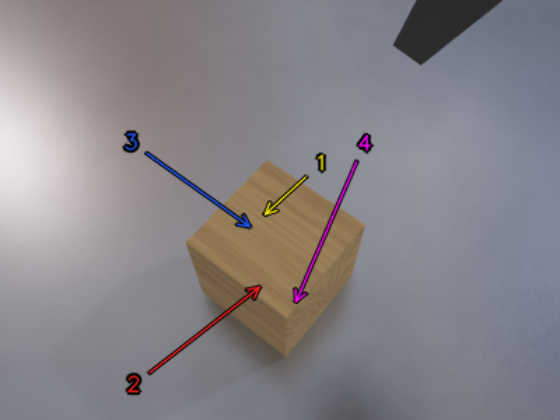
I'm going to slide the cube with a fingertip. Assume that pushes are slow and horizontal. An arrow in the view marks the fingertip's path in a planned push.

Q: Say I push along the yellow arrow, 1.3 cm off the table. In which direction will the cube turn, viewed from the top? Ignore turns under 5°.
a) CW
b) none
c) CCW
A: c
